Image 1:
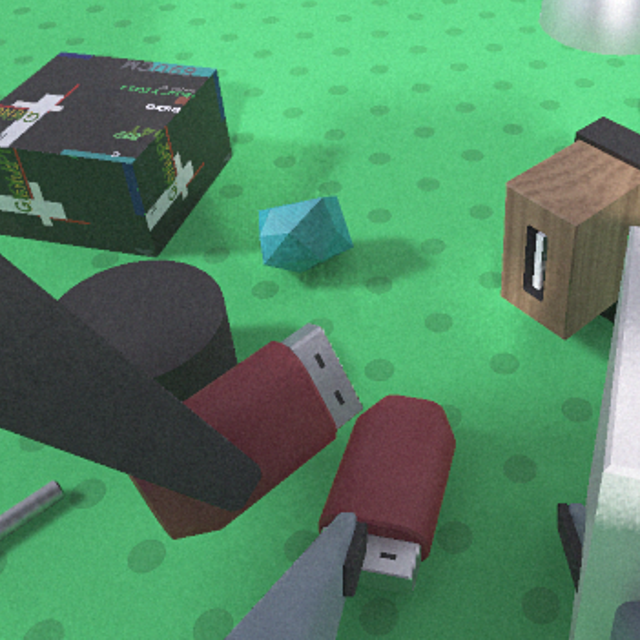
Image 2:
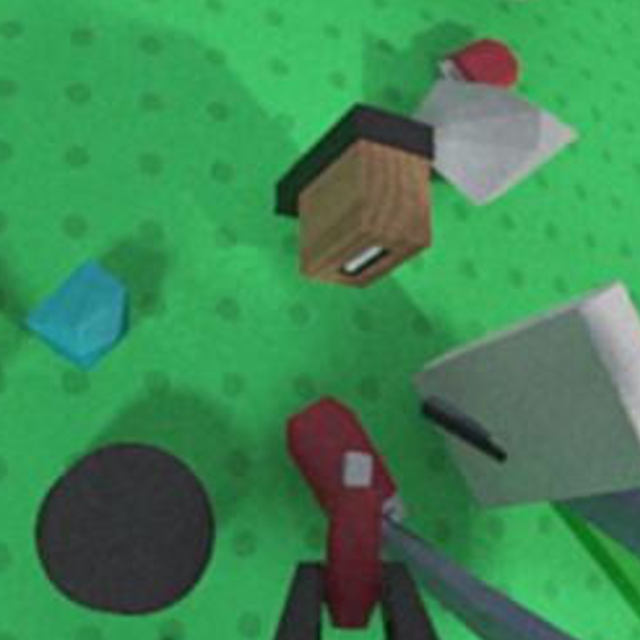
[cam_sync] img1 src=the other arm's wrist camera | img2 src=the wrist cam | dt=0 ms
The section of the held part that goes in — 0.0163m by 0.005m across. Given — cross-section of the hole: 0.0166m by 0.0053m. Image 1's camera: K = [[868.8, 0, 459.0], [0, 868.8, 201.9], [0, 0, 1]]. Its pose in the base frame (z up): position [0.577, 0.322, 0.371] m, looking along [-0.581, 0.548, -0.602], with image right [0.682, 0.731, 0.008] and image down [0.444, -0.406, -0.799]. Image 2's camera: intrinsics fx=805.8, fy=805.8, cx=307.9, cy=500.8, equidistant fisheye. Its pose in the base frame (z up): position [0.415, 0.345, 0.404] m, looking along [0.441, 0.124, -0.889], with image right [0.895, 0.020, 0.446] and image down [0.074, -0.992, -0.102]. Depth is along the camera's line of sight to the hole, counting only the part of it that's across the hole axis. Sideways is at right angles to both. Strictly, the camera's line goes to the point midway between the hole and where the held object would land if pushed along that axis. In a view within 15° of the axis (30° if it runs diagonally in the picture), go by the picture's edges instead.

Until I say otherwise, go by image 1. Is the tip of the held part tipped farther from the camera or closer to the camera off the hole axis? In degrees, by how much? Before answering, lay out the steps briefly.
If it were straight, the held part would be seen about 68° from end-on
It's seen about 73° from end-on
Its back end leans 73 - 68 = 5° farther from the camera, so its tip points closer to the camera
Answer: 5° closer
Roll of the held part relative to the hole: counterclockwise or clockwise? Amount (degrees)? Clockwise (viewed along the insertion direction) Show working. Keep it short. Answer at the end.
Across its tip, its midline runs from (314, 323) to (357, 406)
Matched to the hole, that would run from (328, 332) to (344, 396)
So it's rolled about 28° counterclockwise
Answer: 28° counterclockwise
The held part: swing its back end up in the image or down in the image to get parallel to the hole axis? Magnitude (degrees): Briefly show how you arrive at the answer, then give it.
Tip at (336, 365)
30 mm back along its center line: (173, 487)
If it were straight, that would be at (168, 475)
The difference has a component of 12.9 px down in the image
At about 7.03 px/mm, that's 12.9 / 7.03 = 1.8 mm
Its back end leans asin(1.8 / 30) = 3° that way, so its tip points up in the image
Answer: 3° up
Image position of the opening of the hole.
(535, 264)
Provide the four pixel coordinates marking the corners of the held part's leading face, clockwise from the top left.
(307, 321), (322, 326), (365, 409), (350, 402)
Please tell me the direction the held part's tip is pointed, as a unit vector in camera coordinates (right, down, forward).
[0.71, -0.49, 0.50]
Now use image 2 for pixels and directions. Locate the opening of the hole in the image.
(363, 262)
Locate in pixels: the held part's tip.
(356, 457)
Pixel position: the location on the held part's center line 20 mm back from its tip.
(352, 557)
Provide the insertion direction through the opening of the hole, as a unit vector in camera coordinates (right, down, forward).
[0.00, -0.99, 0.12]
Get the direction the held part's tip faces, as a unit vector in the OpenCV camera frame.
[0.04, -1.00, 0.03]
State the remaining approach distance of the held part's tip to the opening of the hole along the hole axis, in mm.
44.0 mm
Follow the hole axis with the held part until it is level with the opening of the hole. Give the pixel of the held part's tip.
(354, 255)
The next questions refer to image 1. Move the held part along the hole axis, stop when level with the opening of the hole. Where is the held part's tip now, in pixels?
(521, 245)
